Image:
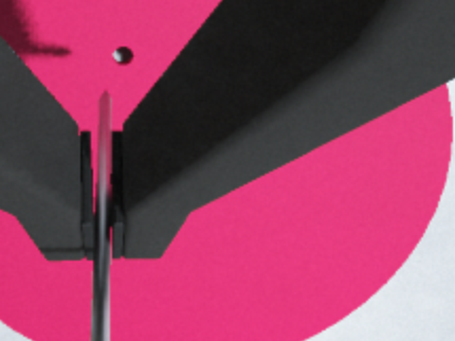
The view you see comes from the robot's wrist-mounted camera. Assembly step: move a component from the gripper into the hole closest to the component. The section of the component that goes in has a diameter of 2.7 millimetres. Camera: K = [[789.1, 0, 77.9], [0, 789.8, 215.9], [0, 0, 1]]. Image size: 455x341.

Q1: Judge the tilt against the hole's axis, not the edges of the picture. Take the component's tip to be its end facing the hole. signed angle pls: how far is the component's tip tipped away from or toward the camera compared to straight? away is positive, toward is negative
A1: -3.8°
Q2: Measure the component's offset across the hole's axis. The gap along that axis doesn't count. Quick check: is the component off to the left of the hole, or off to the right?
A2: It's off to the left.
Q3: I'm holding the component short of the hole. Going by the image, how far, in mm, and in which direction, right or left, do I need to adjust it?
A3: 3.9 mm, right
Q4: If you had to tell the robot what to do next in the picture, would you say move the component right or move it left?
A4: I'd say move it right.
